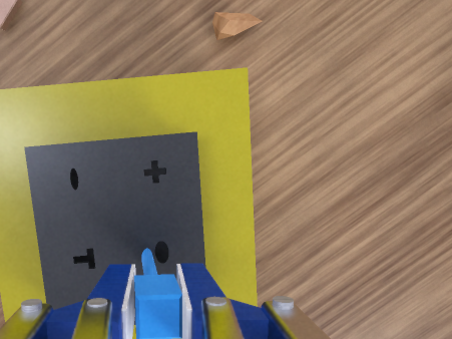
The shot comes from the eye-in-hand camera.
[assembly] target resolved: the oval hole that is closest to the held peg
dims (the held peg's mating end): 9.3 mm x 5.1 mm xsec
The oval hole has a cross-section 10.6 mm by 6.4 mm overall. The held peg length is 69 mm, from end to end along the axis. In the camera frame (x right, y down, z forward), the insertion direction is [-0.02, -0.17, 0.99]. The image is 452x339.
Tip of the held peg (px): (147, 258)
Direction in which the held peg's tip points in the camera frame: [-0.05, -0.17, 0.98]
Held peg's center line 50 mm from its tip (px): (154, 295)
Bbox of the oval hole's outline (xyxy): [155, 241, 168, 263]
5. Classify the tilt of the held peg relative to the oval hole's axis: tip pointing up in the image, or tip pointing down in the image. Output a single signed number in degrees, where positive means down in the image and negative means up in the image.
+0.2
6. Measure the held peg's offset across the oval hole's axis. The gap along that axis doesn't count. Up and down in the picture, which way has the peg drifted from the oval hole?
Down
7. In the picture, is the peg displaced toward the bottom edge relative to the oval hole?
Yes
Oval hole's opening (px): (162, 252)
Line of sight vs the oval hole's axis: 13.6 deg
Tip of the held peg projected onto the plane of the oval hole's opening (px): (147, 257)
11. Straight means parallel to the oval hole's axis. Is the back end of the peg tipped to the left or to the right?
right
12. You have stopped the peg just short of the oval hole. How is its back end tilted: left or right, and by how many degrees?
Right, 2.1°
